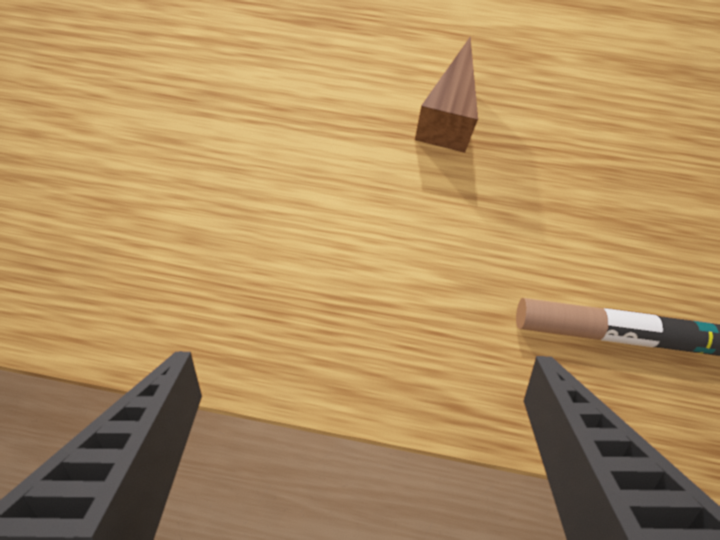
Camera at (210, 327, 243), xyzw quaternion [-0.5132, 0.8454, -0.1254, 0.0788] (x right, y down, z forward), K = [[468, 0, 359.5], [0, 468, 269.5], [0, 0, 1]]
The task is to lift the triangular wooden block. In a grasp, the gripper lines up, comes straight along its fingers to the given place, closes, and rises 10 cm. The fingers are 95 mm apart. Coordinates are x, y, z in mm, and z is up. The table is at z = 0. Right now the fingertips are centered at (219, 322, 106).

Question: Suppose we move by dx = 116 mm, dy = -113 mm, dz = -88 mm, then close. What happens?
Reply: It's held firmly, and lifts cleanly.

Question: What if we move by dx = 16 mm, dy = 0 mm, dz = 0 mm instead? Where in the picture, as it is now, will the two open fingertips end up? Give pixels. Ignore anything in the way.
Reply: (176, 324) and (498, 328)

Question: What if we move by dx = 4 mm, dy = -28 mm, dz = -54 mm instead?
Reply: (301, 344) and (535, 347)

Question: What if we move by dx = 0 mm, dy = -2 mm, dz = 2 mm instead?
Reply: (201, 370) and (538, 375)

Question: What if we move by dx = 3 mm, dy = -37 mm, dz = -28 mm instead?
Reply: (318, 325) and (586, 328)
